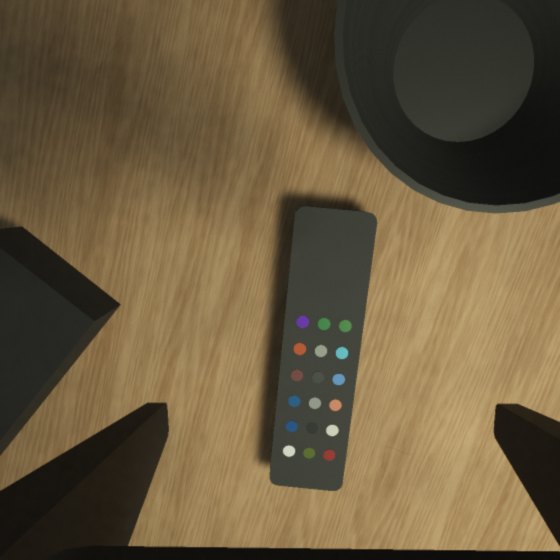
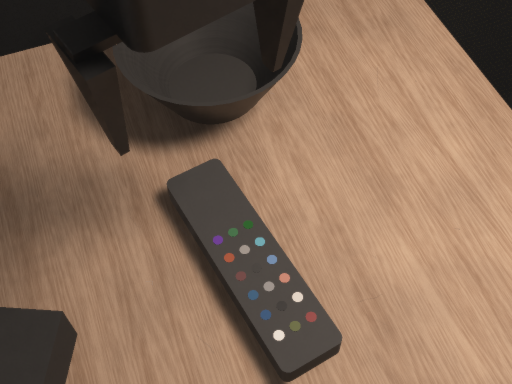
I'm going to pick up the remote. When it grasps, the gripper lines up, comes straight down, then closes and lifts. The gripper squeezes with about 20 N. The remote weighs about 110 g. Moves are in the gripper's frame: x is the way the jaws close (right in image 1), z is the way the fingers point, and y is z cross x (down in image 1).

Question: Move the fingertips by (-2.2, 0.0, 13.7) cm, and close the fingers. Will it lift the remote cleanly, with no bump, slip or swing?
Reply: No

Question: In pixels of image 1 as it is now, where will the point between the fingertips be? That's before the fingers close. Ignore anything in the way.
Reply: (272, 303)

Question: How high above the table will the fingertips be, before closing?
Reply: 0.7 cm

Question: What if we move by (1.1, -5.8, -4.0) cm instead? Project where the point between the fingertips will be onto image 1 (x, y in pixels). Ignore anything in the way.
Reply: (416, 212)

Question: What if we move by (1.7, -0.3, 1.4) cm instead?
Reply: (380, 386)

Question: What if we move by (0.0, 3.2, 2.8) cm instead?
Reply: (322, 463)

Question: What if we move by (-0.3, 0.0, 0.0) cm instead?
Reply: (317, 418)

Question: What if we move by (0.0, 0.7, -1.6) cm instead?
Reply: (334, 475)

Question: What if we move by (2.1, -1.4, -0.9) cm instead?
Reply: (417, 383)
